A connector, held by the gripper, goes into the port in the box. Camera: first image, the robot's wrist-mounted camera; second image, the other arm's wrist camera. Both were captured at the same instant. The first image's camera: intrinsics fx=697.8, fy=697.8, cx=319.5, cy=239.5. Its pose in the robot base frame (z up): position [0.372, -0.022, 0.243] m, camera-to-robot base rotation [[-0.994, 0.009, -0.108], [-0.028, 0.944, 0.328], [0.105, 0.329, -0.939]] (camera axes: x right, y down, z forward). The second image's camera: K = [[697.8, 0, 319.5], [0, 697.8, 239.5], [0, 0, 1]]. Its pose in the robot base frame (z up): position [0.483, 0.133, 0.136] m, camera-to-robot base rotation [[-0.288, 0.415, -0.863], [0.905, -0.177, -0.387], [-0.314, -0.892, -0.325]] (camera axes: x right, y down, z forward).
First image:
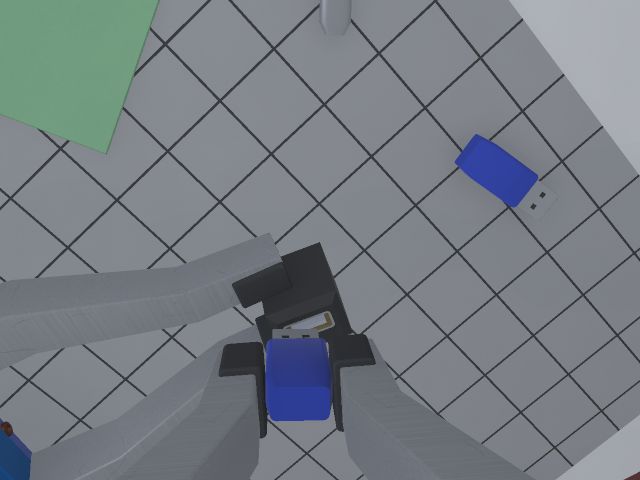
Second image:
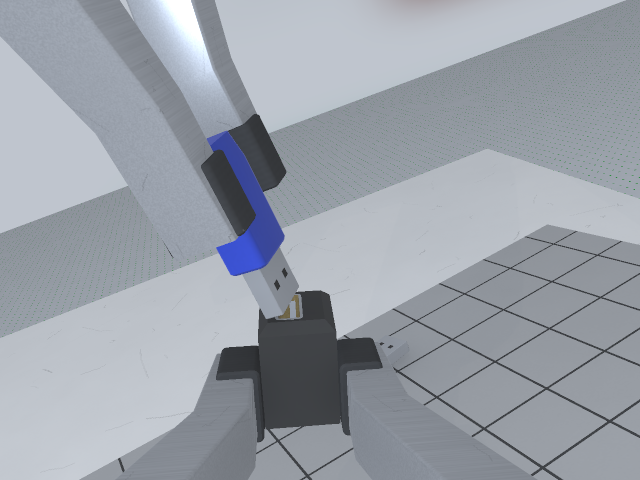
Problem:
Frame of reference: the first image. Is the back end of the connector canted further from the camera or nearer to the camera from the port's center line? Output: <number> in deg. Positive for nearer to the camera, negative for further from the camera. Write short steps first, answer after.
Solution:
Tip at [295, 336]
30 mm back along its center line: [298, 386]
If it were straight, that would be at [315, 422]
The difference has a component of 32.7 px nearer to the camera
At about 2.99 px/mm, that's 32.7 / 2.99 = 10.9 mm
Its back end leans asin(10.9 / 30) = 21° that way, so its tip points further from the camera
So: 21
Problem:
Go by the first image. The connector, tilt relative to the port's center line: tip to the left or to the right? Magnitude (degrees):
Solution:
3 degrees right
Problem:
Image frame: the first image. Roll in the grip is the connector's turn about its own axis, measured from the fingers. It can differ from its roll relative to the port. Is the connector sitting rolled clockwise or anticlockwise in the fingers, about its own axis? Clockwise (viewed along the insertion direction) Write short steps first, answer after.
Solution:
Across its tip, its midline runs from [272, 336] to [317, 336]
Square in the fingers, that would run from [272, 338] to [317, 334]
So it's rolled about 4° clockwise
So: Clockwise
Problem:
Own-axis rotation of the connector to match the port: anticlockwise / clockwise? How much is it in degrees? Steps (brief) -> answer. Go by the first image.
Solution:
Across its tip, its midline runs from [272, 336] to [317, 336]
Matched to the port, that would run from [274, 344] to [316, 328]
So it's rolled about 21° clockwise
So: 21 degrees anticlockwise
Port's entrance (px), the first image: [309, 326]
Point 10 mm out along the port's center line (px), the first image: [315, 351]
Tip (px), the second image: [283, 302]
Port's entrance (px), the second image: [288, 306]
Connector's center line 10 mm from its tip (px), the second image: [263, 264]
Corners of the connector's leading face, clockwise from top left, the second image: [283, 291], [300, 286], [283, 315], [265, 319]
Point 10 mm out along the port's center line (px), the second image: [285, 265]
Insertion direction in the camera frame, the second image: [0.05, 0.94, 0.33]
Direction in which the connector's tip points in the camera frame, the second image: [0.41, 0.85, 0.33]
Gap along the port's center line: 2.9 mm
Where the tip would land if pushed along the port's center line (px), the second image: [284, 314]
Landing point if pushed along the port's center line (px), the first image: [293, 329]
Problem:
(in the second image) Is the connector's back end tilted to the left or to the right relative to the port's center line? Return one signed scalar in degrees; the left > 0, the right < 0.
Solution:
22
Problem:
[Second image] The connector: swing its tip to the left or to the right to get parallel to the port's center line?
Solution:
Left
